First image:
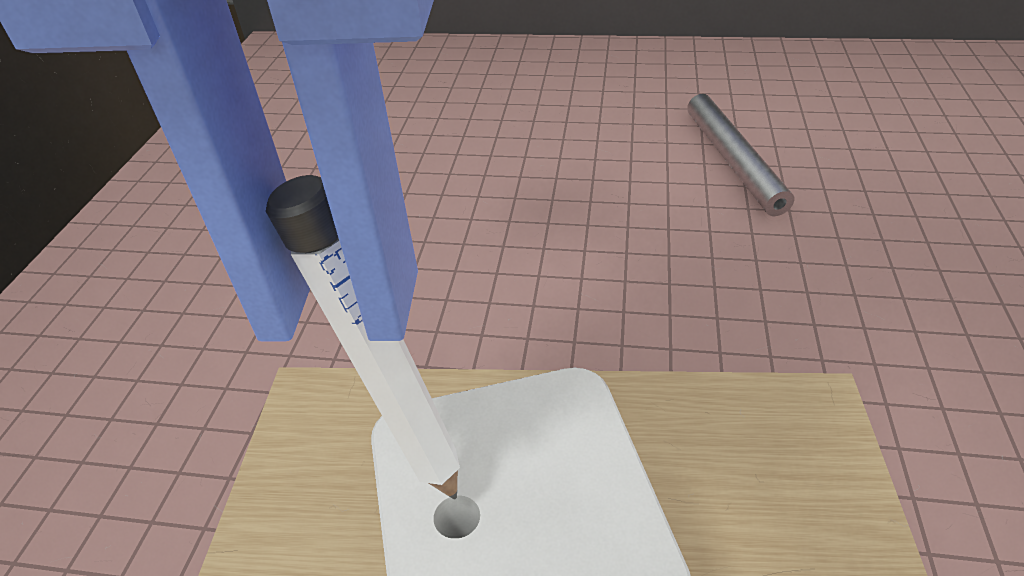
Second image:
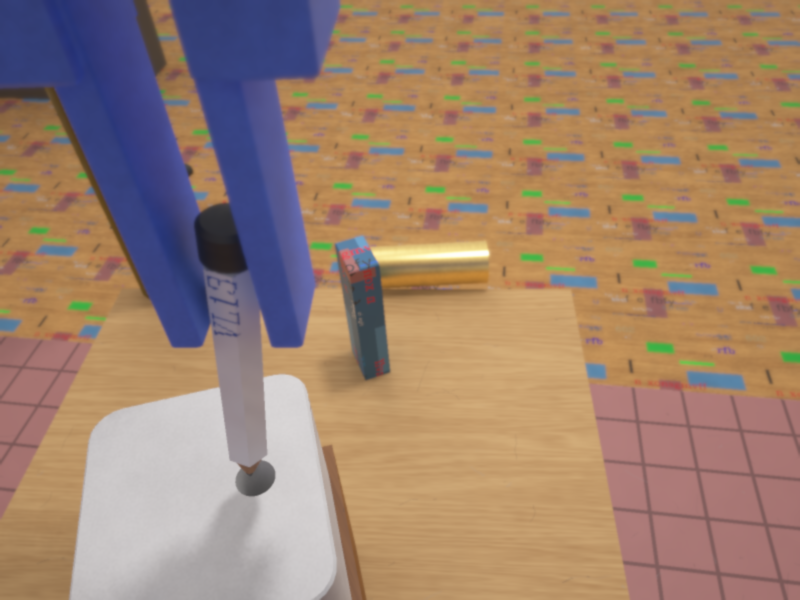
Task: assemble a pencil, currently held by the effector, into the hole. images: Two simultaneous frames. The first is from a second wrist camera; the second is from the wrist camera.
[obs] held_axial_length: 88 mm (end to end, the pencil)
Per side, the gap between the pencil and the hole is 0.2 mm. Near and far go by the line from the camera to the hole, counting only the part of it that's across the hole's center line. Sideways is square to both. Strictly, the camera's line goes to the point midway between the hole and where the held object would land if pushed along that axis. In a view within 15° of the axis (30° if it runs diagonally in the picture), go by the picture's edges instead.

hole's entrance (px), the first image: [456, 516]
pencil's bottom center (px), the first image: [454, 497]
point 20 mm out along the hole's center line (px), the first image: [447, 469]
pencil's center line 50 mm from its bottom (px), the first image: [380, 354]
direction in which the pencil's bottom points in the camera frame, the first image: [0.23, 0.73, 0.65]
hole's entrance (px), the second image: [255, 477]
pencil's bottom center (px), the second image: [250, 474]
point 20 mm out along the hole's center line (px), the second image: [238, 437]
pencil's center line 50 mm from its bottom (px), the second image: [239, 357]
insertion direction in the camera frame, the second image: [0.05, 0.71, 0.71]
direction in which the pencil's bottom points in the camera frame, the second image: [-0.12, 0.69, 0.72]
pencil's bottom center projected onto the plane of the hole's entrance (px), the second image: [254, 484]
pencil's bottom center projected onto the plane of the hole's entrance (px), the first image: [457, 509]

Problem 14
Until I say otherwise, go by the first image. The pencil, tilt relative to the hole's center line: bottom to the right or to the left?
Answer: right

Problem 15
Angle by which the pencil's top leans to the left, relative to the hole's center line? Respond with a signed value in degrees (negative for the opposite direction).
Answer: 9

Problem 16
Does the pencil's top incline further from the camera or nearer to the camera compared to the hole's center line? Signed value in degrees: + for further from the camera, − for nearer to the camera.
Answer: 4

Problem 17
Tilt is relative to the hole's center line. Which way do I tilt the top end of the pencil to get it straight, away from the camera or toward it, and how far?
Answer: Toward the camera, 4 degrees

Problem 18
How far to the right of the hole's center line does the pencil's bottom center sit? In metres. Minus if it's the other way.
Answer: 0.0004

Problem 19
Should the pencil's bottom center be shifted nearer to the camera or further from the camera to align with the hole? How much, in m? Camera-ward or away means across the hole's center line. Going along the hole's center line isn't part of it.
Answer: nearer, 0.0019 m

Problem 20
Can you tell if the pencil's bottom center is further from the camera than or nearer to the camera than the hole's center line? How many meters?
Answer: further, 0.0019 m

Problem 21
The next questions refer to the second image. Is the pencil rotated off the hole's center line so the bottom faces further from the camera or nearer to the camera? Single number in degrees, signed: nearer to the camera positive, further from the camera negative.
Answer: -6

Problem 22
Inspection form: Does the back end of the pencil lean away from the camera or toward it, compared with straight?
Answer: The back end leans 6° toward the camera.

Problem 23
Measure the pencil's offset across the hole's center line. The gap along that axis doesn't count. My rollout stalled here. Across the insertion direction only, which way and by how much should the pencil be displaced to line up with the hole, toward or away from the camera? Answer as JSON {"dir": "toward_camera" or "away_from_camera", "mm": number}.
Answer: {"dir": "away_from_camera", "mm": 1.7}

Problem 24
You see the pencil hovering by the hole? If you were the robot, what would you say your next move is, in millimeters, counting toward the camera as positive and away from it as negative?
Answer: -1.7 mm
